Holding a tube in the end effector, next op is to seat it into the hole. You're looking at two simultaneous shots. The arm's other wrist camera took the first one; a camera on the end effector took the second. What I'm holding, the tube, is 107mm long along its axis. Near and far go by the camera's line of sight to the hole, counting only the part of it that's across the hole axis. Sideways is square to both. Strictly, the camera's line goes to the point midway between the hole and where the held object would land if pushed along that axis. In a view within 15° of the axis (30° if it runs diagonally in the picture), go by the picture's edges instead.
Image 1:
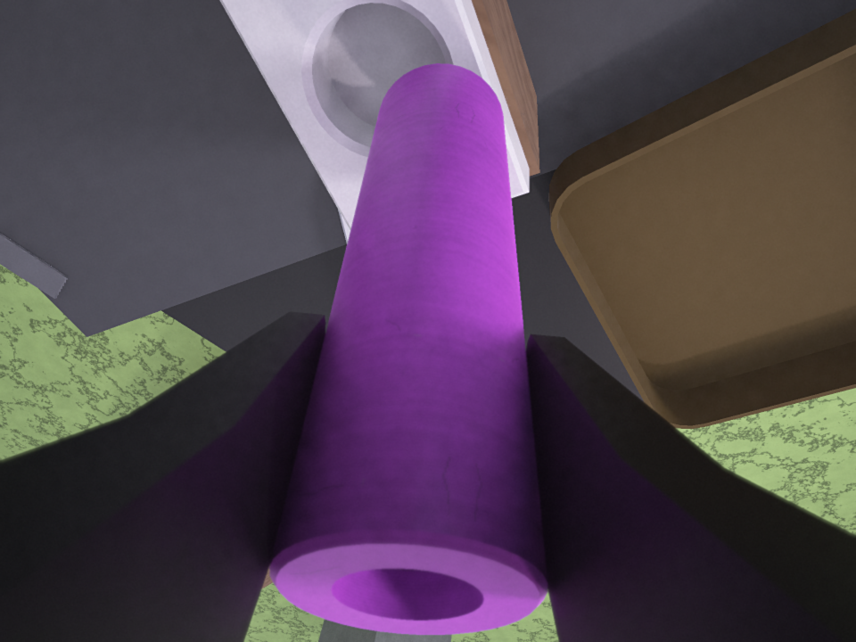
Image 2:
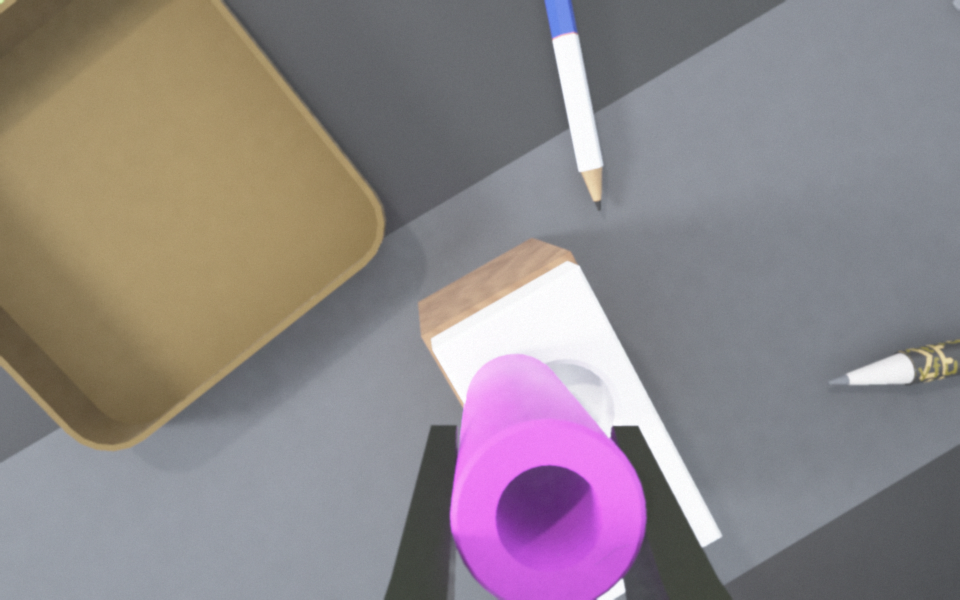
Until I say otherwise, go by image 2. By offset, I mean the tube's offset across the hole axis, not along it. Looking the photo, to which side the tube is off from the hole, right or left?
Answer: Left

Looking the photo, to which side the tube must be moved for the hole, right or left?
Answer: Right

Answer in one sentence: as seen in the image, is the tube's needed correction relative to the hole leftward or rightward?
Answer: Its needed correction is rightward.

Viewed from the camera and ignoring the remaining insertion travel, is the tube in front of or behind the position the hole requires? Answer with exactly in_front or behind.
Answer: in_front

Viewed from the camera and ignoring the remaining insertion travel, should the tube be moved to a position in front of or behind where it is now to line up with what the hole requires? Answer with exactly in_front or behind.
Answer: behind

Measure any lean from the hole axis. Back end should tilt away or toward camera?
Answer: away

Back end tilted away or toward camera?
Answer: toward
